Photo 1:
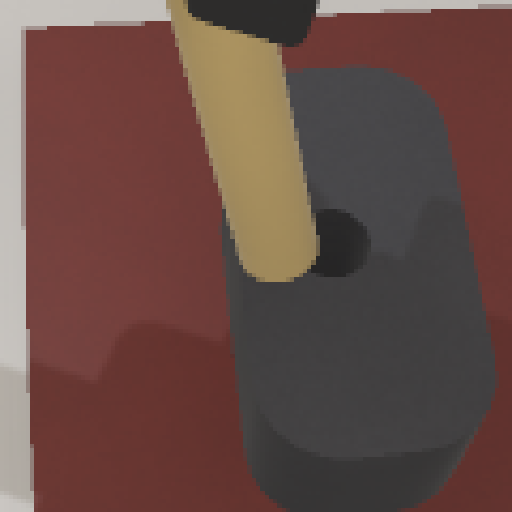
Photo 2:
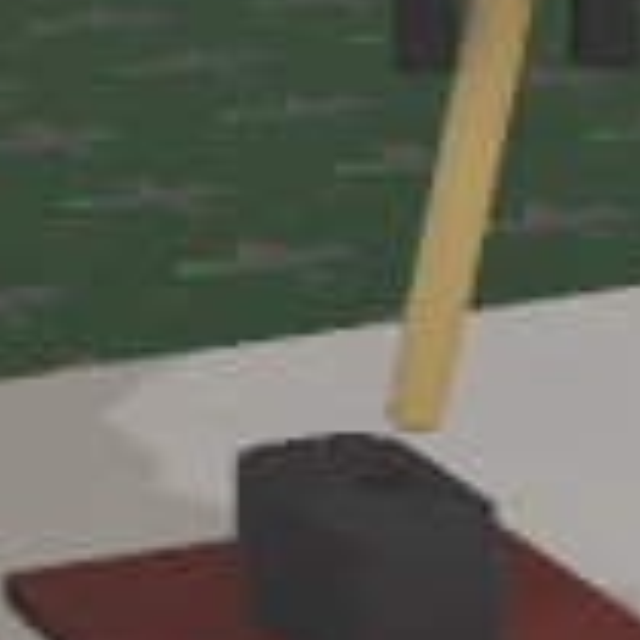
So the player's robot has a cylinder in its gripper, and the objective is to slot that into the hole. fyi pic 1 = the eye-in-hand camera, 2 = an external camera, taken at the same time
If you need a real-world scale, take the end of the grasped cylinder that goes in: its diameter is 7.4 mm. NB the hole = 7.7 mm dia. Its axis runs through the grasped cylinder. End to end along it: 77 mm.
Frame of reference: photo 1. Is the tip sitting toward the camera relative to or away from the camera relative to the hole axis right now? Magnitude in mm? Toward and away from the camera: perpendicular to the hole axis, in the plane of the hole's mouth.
Toward, 5.2 mm
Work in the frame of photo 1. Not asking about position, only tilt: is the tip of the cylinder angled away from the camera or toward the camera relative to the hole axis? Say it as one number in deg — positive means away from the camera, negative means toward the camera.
-4
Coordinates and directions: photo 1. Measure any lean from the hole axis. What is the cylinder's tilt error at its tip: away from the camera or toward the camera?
The tip is off by 4° toward the camera.
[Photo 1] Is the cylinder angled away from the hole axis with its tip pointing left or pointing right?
Right
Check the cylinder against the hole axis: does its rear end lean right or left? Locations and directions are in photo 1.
Left
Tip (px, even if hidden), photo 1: [280, 254]
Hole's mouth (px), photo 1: [332, 243]
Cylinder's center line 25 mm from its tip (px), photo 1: [237, 82]
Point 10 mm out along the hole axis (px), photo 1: [342, 192]
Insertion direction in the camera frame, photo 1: [-0.13, 0.61, 0.78]
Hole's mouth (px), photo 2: [381, 482]
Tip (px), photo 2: [411, 426]
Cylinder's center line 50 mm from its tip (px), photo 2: [492, 48]
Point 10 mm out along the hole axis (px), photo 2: [379, 406]
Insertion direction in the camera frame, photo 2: [0.04, 0.95, 0.30]
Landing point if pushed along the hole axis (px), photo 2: [412, 468]
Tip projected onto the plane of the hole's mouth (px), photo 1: [276, 281]
